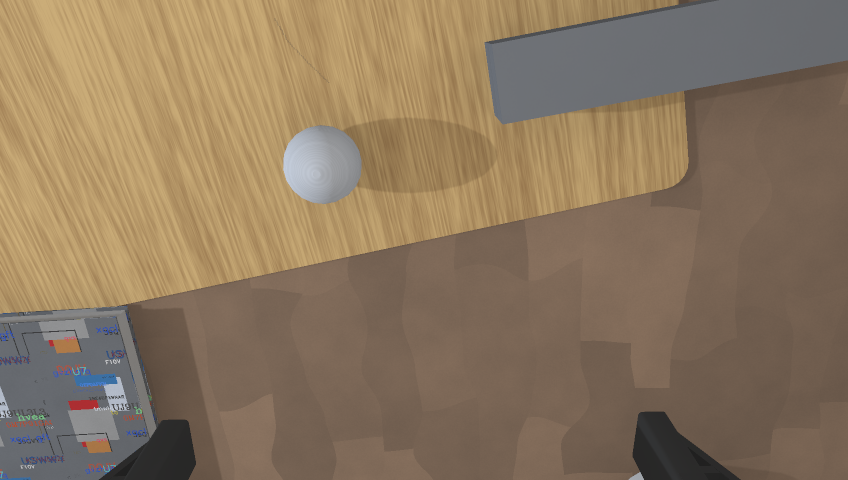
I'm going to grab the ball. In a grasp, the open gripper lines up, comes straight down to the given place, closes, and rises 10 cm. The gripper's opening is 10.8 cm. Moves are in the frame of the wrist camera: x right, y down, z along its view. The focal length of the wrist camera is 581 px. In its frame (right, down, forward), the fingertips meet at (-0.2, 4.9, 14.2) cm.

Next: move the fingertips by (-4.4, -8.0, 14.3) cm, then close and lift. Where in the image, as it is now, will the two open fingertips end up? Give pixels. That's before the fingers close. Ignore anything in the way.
(219, 177) and (439, 174)

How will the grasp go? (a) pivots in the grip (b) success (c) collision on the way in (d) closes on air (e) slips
b
